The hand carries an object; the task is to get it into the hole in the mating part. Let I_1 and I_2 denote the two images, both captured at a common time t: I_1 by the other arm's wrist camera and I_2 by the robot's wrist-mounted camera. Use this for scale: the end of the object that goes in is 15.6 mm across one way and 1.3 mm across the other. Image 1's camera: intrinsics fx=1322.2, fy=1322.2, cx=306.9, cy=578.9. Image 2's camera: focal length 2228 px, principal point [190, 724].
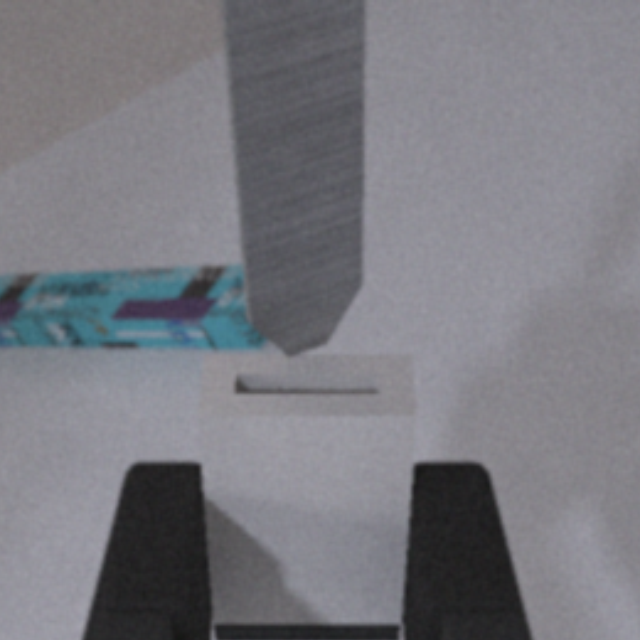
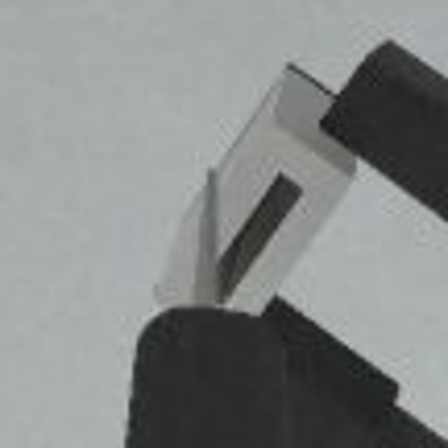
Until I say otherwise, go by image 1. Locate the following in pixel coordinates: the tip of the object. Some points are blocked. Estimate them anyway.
[307, 349]
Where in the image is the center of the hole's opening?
[307, 383]
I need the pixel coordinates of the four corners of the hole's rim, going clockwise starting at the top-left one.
[236, 374], [378, 374], [379, 393], [234, 393]
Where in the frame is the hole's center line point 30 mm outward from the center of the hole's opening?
[307, 164]
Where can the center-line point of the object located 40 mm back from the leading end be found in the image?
[297, 67]
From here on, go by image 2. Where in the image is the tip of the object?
[205, 210]
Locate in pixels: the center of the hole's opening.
[251, 240]
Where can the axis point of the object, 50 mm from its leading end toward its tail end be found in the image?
[203, 364]
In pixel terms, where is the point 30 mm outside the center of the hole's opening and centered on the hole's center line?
[232, 306]
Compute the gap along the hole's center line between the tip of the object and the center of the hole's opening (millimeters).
0.3 mm
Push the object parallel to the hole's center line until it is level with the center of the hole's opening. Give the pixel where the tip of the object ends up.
[205, 209]
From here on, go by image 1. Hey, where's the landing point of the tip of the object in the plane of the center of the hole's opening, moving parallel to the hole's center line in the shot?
[307, 351]
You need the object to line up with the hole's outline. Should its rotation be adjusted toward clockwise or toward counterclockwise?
It should be adjusted toward clockwise.
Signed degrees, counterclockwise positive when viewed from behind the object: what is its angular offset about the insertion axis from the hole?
+27
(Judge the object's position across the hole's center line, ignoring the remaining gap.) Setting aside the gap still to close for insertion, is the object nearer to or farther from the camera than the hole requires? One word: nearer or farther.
farther
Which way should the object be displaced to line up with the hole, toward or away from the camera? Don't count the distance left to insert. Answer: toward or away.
toward
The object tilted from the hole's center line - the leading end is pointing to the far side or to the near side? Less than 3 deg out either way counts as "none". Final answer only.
far side
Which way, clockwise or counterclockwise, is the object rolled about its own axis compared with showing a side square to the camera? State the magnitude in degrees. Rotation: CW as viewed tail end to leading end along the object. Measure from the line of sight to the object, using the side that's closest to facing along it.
counterclockwise, 26 deg
